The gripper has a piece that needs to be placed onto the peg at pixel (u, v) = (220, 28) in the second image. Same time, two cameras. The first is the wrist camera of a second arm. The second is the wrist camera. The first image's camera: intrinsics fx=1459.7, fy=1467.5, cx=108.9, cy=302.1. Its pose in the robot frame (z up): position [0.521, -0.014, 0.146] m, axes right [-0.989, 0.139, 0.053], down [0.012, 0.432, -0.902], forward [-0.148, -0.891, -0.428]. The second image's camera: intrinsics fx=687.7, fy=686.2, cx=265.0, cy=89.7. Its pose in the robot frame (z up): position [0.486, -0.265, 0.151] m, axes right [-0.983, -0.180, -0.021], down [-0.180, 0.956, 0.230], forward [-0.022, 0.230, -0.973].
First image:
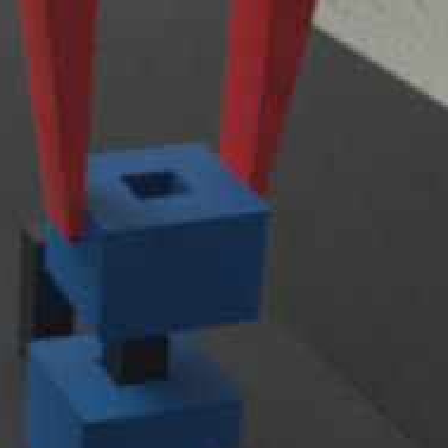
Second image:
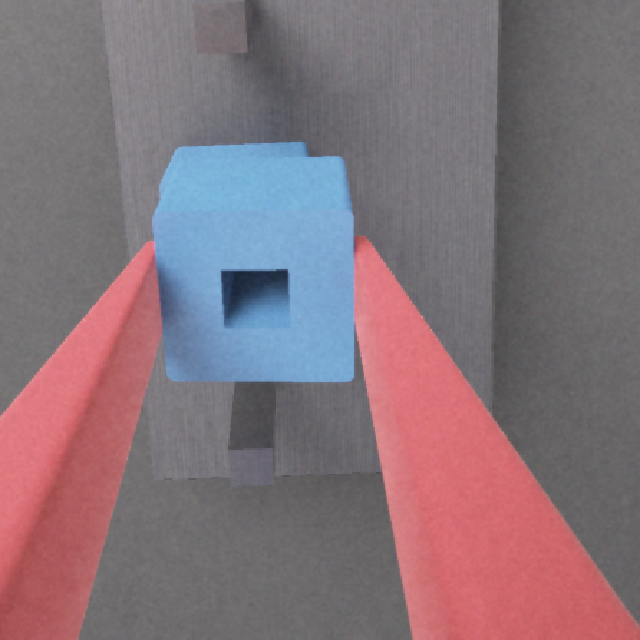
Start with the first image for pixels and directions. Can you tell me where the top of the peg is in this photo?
[49, 231]
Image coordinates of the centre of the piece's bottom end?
[150, 292]
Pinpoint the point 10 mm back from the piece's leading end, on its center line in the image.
[153, 235]
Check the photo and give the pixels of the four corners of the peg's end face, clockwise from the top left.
[21, 225], [63, 221], [78, 238], [35, 242]
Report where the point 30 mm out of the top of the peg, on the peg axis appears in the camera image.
[56, 64]
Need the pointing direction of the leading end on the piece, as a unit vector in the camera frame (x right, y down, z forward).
[-0.04, 0.88, 0.48]
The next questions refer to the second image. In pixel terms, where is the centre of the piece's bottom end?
[263, 233]
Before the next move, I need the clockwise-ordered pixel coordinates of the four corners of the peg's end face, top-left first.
[192, 4], [244, 1], [247, 52], [196, 55]
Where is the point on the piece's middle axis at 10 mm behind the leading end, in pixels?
[259, 266]
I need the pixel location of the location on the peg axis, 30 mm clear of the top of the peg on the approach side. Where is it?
[197, 66]
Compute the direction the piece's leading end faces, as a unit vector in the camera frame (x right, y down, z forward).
[0.06, -0.28, 0.96]
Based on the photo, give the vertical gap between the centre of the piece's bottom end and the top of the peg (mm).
2.6
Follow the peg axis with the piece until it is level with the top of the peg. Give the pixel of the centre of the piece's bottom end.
[264, 226]
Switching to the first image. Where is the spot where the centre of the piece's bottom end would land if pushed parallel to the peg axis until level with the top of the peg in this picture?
[148, 308]
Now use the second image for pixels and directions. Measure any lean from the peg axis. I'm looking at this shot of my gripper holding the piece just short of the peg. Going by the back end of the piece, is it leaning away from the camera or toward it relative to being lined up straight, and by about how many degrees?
Away from the camera, 3°
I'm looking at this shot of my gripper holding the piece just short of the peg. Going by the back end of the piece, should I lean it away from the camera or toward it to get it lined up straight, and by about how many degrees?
Toward the camera, 3°
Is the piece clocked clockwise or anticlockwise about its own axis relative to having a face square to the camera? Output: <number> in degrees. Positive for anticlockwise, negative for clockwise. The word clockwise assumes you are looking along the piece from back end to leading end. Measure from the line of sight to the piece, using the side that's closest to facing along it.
+9
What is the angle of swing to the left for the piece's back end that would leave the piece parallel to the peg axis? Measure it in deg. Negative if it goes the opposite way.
-1
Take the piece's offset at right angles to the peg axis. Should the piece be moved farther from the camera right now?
No
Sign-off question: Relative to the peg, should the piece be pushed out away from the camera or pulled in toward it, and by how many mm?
In toward the camera, 31.1 mm
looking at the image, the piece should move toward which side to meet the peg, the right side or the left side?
the left side
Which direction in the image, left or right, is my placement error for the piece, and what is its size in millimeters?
Right, 12.5 mm
